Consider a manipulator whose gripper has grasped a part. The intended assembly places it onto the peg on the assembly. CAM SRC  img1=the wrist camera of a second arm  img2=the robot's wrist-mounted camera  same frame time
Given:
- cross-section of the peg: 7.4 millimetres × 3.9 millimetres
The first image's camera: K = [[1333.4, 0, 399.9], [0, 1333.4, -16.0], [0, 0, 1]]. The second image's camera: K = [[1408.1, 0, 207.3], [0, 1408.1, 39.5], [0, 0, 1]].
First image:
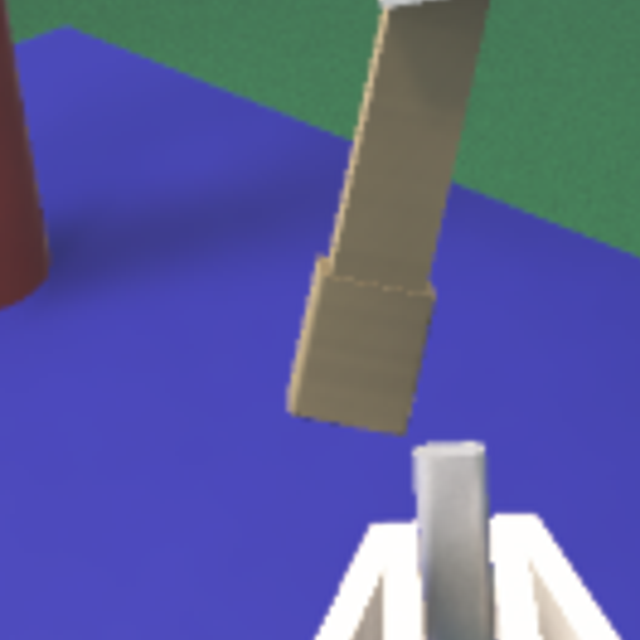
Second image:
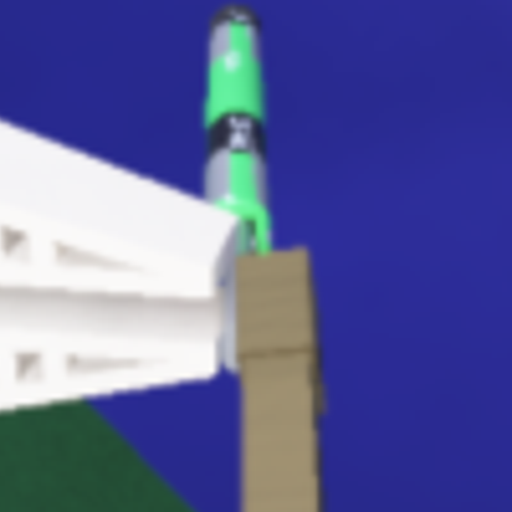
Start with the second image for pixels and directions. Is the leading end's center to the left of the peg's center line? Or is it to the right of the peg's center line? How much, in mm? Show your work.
Leading end at (277, 285), peg at (237, 347)
Gap along the axis ≈ 2.8 mm
Pushed straight on, it lands at (276, 272)
Its miss has a component of 41.2 px to the right
Scale that way ≈ 8.04 px/mm
Offset = 41.2 / 8.04 = 5.1 mm
Final answer: right, 5.1 mm
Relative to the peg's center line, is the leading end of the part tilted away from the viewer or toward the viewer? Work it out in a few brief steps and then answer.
If it were straight, the part would be seen about 32° from end-on
It's seen about 48° from end-on
Its back end leans 48 - 32 = 16° away from the viewer, so its leading end points toward the viewer
Final answer: toward
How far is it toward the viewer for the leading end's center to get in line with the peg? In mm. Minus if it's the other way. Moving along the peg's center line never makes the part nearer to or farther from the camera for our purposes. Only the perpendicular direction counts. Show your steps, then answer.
The second image: leading end at (277, 285), peg at (237, 347)
The first image: leading end at (345, 412), peg at (449, 449)
Let g be the gap along the axis, d the offset away from the second image's camera, and s the offset to the right in the second image
s ≈ 5.1 mm
In the second image it looks -7.4 mm out along the axis: 0.56 g + 0.82 d - 0.02 s = -7.4
In the first image it looks 4.4 mm out along the axis: 0.94 g + 0.33 s = 4.4
Solving: g = 2.9 mm, d = -10.9 mm
Final answer: -10.9
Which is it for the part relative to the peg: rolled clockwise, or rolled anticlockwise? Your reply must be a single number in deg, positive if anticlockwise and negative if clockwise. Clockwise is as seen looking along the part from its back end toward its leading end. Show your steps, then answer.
Across its leading end, its midline runs from (241, 288) to (314, 281)
Matched to the peg, that would run from (240, 286) to (314, 284)
So it's rolled about 6° anticlockwise
Final answer: 6
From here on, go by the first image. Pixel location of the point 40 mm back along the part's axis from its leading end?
(426, 44)
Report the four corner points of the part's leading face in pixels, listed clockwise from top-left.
(288, 387), (399, 408), (406, 438), (288, 416)
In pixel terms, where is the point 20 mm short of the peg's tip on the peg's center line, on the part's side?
(436, 254)
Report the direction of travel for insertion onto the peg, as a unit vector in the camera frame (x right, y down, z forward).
[0.07, 1.00, 0.00]
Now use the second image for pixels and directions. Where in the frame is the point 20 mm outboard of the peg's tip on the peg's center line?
(238, 450)
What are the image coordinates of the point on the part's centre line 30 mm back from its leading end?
(285, 502)
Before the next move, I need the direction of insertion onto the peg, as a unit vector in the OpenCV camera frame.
[0.02, -0.38, 0.93]
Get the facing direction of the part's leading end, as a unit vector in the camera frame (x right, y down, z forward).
[0.01, -0.62, 0.79]
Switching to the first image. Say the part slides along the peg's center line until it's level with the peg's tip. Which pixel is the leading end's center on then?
(347, 438)
